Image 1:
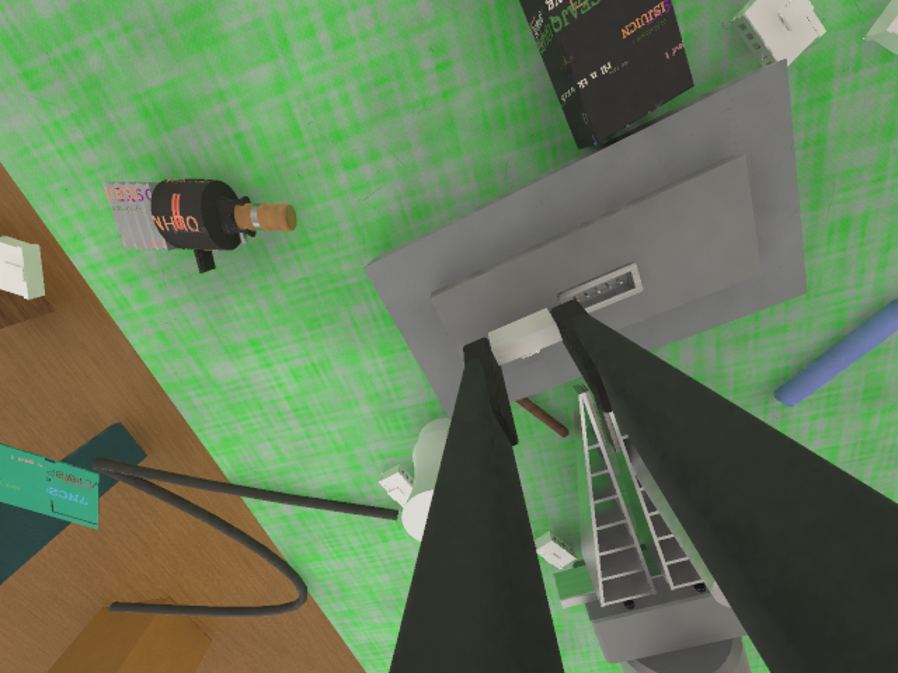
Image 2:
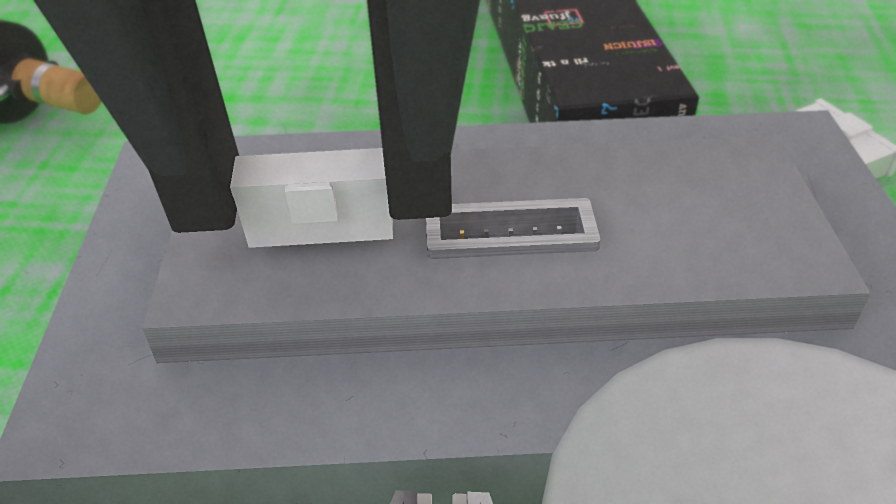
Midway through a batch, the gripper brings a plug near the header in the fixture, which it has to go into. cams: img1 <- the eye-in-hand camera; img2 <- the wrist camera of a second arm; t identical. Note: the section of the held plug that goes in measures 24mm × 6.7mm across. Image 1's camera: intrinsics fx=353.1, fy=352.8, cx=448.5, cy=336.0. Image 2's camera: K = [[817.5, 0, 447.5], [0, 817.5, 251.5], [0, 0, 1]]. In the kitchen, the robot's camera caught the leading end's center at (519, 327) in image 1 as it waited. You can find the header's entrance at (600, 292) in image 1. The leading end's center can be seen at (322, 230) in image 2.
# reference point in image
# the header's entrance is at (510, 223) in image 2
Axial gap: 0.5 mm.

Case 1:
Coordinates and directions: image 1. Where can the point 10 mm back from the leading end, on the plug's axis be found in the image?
(524, 339)

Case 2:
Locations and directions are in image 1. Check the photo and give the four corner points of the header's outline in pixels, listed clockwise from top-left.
(566, 298), (631, 270), (635, 287), (571, 313)

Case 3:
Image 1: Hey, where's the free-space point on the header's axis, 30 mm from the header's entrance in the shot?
(637, 322)

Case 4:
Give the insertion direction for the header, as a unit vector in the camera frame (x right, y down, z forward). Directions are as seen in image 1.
[0.03, -0.40, 0.92]

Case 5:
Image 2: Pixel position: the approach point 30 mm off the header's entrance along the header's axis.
(517, 67)

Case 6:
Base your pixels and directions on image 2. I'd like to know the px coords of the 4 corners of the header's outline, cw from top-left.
(439, 213), (578, 206), (584, 233), (440, 240)

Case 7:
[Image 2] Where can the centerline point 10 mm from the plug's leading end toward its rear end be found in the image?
(313, 187)

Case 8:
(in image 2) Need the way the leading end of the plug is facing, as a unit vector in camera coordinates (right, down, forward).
[0.02, 0.67, 0.74]

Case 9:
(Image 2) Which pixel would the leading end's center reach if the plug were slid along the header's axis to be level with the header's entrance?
(322, 232)

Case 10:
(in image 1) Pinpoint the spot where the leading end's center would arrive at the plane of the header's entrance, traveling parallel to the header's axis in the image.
(519, 326)

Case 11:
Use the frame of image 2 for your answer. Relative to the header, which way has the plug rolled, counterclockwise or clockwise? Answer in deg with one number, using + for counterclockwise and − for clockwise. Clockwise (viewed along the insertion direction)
0.7

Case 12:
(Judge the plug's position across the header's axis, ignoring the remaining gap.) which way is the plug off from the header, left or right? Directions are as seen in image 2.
left

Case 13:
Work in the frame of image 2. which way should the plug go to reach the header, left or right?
right

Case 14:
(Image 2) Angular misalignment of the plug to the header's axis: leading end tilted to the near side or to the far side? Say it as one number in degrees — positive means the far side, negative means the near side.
4.9

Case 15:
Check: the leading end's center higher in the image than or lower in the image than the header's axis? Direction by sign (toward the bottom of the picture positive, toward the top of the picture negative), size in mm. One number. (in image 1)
13.9
